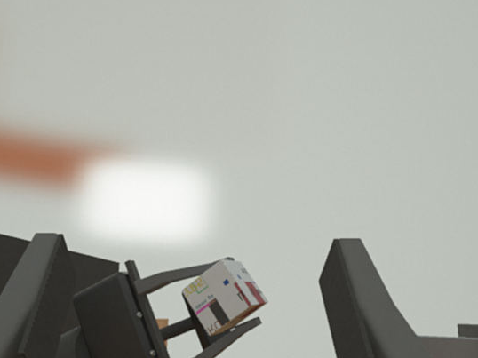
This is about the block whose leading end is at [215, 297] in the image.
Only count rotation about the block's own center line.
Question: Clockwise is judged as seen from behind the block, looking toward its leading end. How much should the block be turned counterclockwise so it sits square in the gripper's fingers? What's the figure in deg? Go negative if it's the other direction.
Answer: 11.3
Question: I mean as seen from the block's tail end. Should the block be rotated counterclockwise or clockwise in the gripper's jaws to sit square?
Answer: counterclockwise
